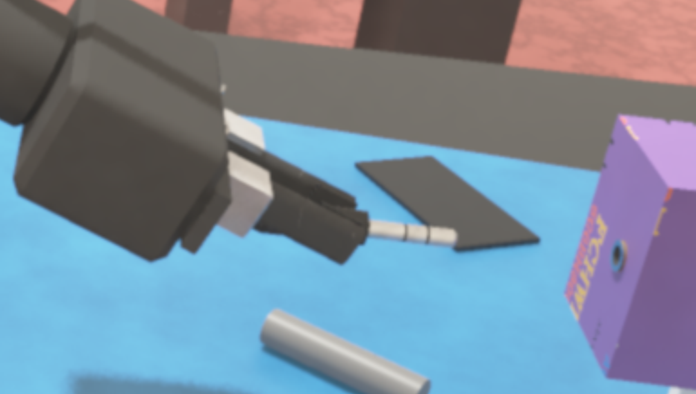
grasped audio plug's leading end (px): (454, 239)
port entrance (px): (616, 255)
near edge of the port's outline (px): (620, 255)
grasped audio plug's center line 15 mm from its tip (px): (409, 233)
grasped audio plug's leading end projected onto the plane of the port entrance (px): (618, 259)
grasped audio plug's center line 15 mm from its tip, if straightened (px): (409, 233)
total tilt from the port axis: 0°
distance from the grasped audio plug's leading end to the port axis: 2.2 mm
